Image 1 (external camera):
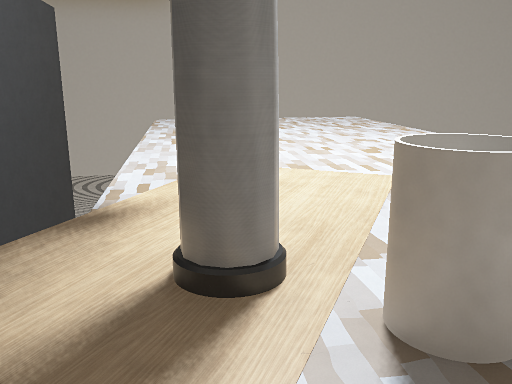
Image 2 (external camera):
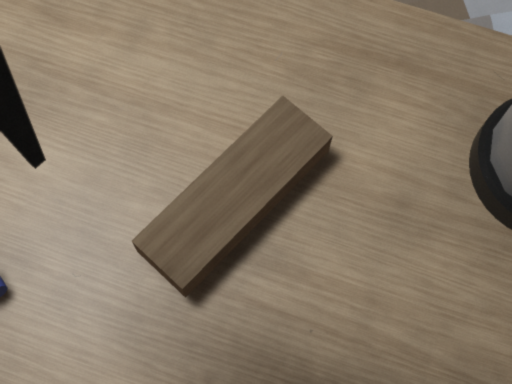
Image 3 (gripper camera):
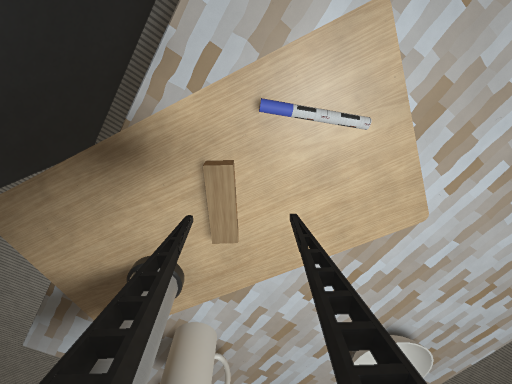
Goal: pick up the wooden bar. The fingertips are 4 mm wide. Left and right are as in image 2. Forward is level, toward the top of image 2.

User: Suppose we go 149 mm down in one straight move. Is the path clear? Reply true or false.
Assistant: true
